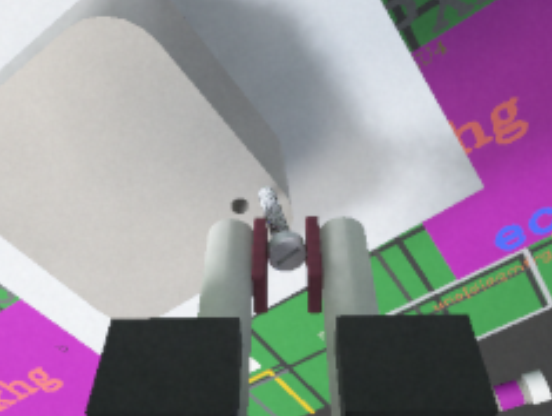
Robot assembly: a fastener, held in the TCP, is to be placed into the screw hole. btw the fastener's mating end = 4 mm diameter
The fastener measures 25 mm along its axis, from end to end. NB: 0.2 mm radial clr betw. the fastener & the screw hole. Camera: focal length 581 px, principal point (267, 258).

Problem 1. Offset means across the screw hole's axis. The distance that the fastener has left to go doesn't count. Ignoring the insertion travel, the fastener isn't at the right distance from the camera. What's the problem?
It's too close to the camera.
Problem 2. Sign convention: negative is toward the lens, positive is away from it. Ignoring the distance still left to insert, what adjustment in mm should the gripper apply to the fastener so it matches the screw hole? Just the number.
5.0
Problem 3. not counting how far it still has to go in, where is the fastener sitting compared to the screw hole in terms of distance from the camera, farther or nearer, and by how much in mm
nearer, 5.0 mm
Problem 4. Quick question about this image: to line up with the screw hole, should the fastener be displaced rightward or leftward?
It should be displaced leftward.
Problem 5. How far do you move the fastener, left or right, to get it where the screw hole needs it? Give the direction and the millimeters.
6.3 mm left
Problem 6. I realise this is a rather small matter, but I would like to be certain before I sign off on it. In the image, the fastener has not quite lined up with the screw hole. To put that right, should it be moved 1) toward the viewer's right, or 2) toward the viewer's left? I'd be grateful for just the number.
2
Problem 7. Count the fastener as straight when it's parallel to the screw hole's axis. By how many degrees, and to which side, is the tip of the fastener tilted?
6° to the left
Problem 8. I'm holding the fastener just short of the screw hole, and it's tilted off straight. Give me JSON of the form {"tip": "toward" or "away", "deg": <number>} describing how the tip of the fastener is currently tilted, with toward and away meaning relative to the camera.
{"tip": "away", "deg": 5}
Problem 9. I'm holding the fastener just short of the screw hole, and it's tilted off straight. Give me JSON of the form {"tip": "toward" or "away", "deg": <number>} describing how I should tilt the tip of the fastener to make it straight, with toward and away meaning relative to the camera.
{"tip": "toward", "deg": 5}
